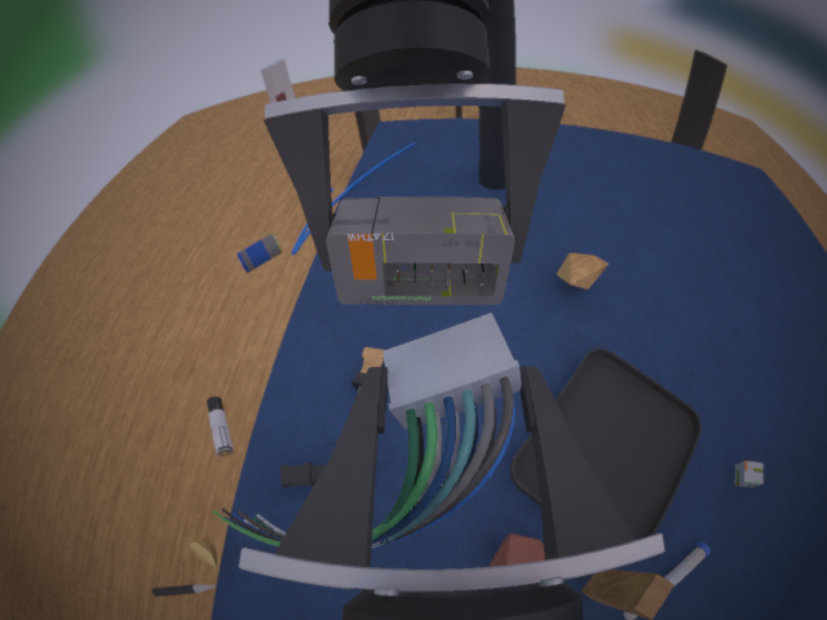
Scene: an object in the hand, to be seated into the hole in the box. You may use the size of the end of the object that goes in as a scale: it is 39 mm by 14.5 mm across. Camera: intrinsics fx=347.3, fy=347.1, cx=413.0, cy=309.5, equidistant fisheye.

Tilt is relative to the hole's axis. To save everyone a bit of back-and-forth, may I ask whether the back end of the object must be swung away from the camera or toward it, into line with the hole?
Away
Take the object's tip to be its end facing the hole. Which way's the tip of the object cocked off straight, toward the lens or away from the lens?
Away
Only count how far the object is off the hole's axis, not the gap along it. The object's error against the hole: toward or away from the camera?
Away
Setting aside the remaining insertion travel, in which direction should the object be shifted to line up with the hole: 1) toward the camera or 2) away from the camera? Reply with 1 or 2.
1
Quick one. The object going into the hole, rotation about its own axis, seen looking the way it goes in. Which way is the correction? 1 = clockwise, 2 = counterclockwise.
1
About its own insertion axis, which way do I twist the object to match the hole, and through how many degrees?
Clockwise, through 17 degrees.
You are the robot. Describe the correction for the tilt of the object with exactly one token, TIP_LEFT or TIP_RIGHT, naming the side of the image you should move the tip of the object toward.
TIP_RIGHT
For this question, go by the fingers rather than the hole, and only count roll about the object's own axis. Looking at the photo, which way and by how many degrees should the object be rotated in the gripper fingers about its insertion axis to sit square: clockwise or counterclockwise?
clockwise, 17°
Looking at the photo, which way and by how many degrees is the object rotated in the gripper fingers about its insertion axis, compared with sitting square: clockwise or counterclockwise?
counterclockwise, 17°
